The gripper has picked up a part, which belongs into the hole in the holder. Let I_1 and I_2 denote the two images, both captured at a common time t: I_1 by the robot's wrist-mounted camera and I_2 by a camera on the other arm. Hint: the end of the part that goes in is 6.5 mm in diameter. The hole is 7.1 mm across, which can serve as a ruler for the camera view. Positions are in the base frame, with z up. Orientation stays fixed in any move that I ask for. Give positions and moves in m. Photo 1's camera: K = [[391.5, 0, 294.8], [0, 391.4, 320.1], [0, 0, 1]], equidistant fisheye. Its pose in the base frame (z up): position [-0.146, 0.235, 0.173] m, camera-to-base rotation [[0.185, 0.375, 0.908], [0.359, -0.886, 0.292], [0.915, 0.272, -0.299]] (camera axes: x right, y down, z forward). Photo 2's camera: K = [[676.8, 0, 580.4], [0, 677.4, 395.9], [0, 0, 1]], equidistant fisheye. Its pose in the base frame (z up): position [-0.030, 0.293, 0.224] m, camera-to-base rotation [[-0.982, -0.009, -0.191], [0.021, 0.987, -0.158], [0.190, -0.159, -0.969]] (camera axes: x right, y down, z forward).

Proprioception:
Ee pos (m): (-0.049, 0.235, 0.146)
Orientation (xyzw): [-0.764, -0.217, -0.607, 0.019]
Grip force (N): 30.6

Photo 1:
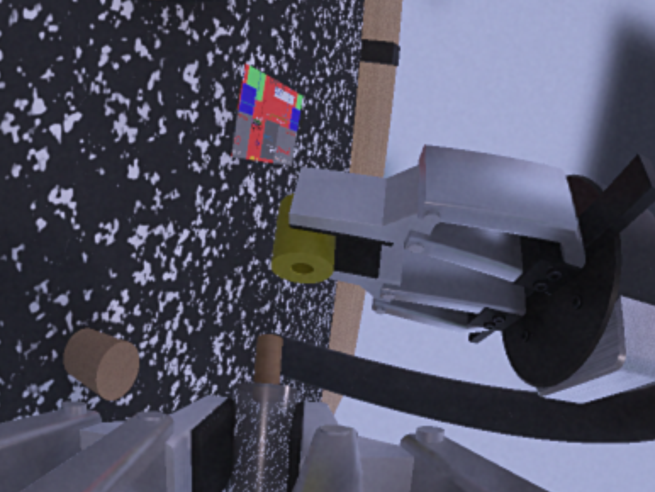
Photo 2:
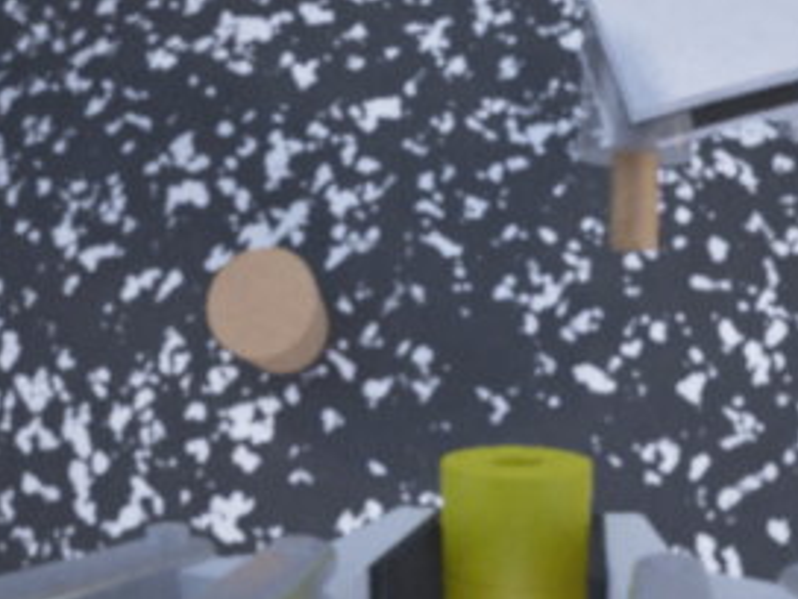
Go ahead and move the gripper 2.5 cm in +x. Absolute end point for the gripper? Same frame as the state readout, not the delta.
(-0.024, 0.235, 0.146)
